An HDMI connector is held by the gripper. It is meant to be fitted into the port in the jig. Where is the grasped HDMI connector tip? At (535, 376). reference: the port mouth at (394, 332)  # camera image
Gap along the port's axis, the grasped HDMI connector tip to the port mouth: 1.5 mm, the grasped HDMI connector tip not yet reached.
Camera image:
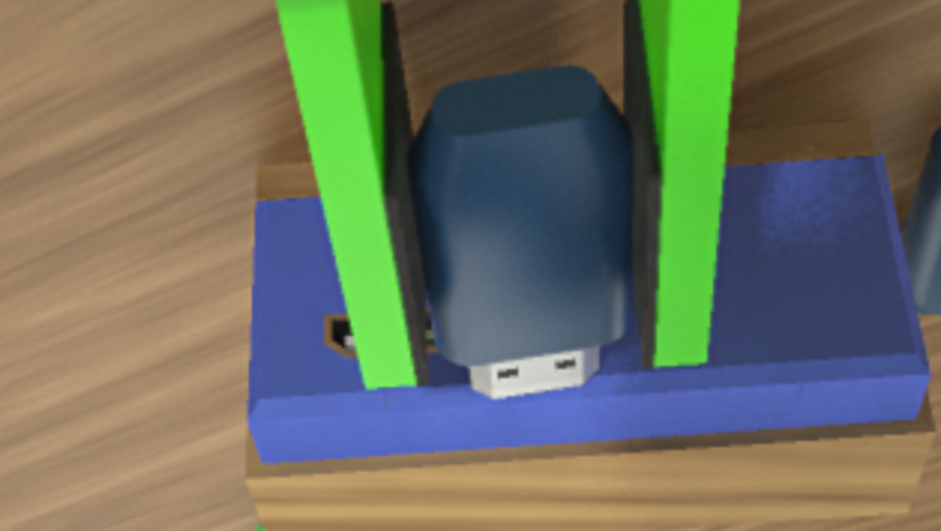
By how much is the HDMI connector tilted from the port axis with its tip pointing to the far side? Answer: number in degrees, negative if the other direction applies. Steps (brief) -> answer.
If it were straight, the HDMI connector would be seen about 36° from end-on
It's seen about 37° from end-on
Its rear end leans 37 - 36 = 1° to the far side, so its tip points to the near side
Final answer: -1

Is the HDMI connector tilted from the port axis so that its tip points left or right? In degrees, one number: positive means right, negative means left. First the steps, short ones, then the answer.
Tip at (535, 376)
30 mm back along its center line: (521, 177)
If it were straight, that would be at (524, 182)
The difference has a component of 2.2 px left
At about 10.89 px/mm, that's 2.2 / 10.89 = 0.2 mm
Its rear end leans asin(0.2 / 30) = 0° that way
Final answer: 0

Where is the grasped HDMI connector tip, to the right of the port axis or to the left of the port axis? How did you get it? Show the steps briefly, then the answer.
Tip at (535, 376), port at (394, 332)
Gap along the axis ≈ 1.5 mm
Pushed straight in, it lands at (535, 384)
Its miss has a component of 134.1 px right
Scale that way ≈ 8.97 px/mm
Offset = 134.1 / 8.97 = 14.9 mm
Final answer: right

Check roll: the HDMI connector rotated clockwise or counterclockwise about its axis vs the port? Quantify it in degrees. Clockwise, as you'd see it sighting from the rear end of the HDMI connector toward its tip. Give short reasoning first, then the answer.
Across its tip, its midline runs from (471, 386) to (598, 366)
Matched to the port, that would run from (471, 381) to (599, 371)
So it's rolled about 6° counterclockwise
Final answer: counterclockwise, 6°

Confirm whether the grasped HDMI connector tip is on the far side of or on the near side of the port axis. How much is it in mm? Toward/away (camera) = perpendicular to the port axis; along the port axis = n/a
near side, 9.4 mm

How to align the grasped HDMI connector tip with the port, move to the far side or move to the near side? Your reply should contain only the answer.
far side
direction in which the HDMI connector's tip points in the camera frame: [0.07, 0.48, 0.87]
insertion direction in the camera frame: [0.06, 0.47, 0.88]
